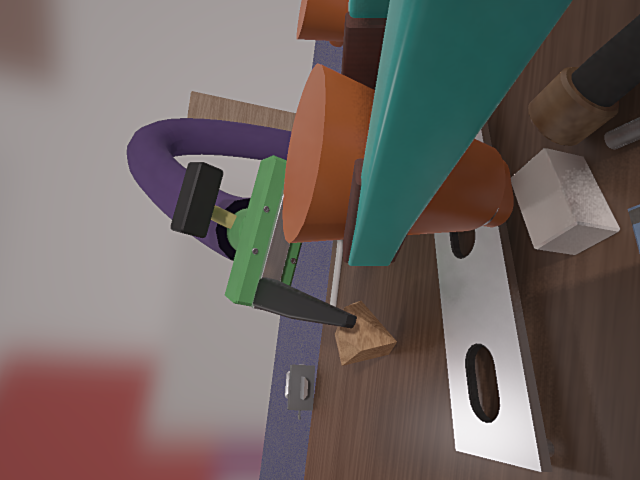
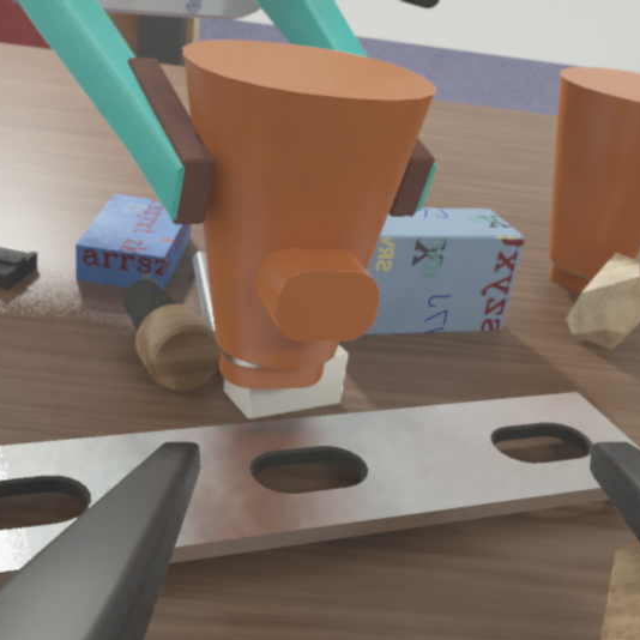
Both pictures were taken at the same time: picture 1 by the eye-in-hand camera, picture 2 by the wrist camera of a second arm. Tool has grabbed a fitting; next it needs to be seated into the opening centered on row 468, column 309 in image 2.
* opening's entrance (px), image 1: [461, 228]
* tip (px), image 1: [495, 192]
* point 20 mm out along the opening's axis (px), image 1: [418, 221]
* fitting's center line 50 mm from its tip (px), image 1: [363, 168]
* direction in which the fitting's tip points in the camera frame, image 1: [0.96, 0.12, 0.25]
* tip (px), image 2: [271, 374]
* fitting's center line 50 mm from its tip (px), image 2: [297, 168]
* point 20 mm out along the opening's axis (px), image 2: [321, 390]
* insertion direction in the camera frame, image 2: [-0.13, 0.84, 0.53]
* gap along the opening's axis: 7.1 mm
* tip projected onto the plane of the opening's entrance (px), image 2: [268, 399]
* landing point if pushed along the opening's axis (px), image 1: [513, 196]
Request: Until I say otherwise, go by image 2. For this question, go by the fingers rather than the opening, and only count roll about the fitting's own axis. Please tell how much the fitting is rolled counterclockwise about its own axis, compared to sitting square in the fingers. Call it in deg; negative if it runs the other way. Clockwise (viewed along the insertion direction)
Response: -9
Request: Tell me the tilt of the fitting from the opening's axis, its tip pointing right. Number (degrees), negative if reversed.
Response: -1
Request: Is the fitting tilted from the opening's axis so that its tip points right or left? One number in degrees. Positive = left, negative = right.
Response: 1
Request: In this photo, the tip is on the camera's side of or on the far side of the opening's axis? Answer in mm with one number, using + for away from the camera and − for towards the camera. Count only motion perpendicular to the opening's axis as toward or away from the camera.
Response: 27.7
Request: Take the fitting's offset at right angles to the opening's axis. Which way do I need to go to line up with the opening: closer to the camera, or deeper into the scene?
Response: Closer to the camera.
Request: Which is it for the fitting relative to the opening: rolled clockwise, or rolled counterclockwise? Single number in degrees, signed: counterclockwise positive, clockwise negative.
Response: -4
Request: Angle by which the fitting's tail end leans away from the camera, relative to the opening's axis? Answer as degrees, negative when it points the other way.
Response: 1
